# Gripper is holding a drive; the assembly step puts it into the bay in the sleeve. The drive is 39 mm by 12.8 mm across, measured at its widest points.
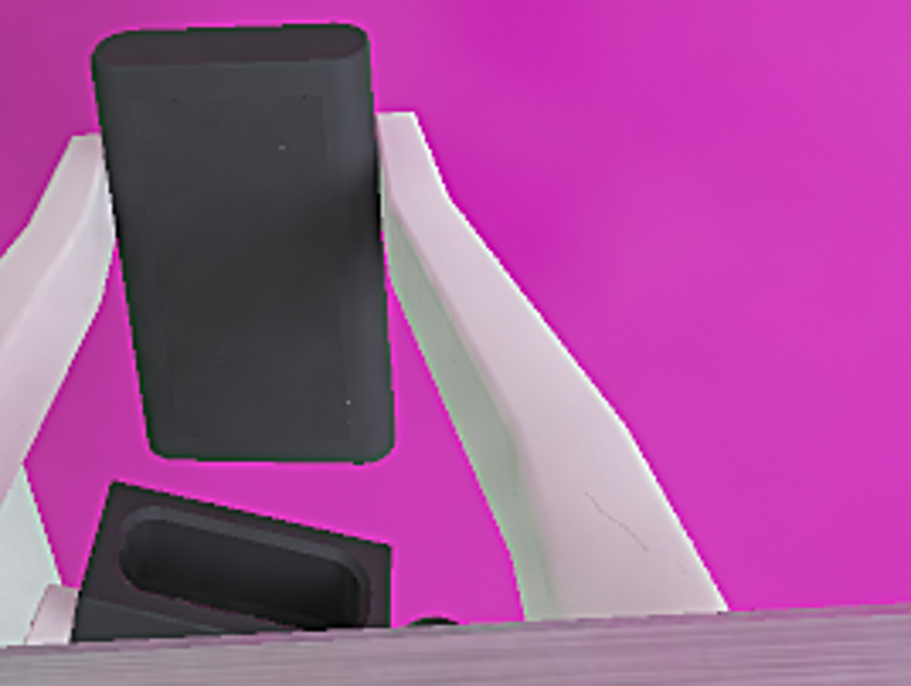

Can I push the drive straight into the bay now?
Not yet. Swing the drive's tail end 15° to the right, pivoting on its tip. Shift the drive 4.0 mm toward the viewer. Then push it straight in.

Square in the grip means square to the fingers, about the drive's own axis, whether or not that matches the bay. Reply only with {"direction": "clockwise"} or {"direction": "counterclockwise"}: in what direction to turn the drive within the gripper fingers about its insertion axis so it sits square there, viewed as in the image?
{"direction": "counterclockwise"}
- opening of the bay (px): (242, 569)
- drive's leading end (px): (271, 433)
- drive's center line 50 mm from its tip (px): (240, 154)
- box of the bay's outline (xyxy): [121, 513, 363, 629]
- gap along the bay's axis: 25.2 mm
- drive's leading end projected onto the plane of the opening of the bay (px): (244, 547)
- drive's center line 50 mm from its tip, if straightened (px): (332, 169)
